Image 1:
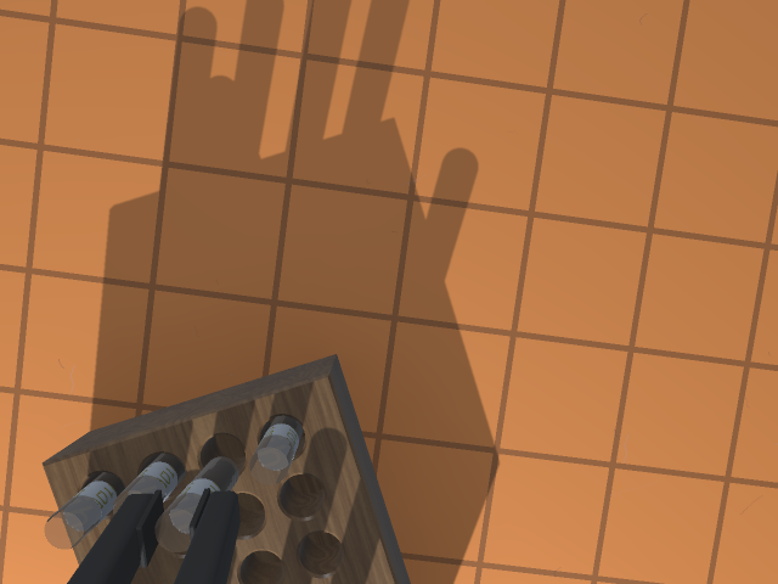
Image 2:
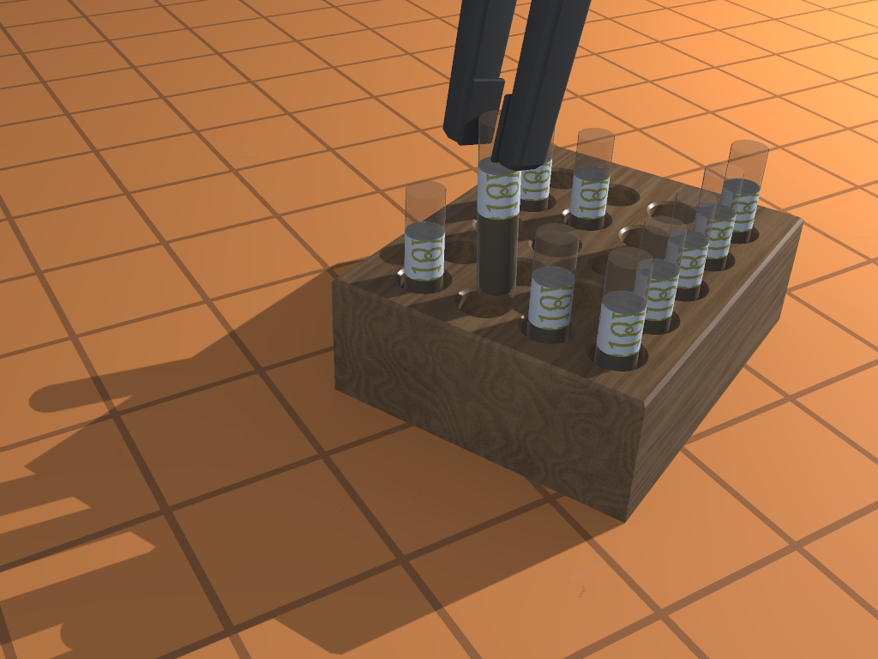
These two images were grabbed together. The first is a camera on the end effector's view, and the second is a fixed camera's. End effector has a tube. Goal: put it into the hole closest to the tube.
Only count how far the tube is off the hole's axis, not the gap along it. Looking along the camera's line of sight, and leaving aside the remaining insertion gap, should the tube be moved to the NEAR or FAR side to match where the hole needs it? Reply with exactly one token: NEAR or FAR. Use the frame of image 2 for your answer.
NEAR
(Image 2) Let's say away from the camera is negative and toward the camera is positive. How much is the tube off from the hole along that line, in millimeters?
-3 mm
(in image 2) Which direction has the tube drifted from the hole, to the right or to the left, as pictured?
It has drifted to the right.
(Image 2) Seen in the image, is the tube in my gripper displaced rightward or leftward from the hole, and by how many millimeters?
Rightward, 3 mm
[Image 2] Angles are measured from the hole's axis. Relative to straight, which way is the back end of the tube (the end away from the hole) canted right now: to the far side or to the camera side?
Camera side
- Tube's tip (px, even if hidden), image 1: [222, 472]
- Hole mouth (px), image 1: [222, 457]
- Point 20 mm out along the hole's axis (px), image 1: [204, 482]
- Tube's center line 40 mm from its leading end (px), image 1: [180, 526]
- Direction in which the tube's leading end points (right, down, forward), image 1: [-0.02, -0.03, 1.00]
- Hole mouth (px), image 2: [484, 301]
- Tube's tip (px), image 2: [495, 290]
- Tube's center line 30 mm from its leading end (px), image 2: [499, 173]
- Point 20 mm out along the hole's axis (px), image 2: [488, 225]
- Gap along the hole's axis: 2 mm
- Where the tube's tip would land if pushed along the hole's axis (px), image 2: [495, 296]
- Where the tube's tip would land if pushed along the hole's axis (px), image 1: [223, 470]
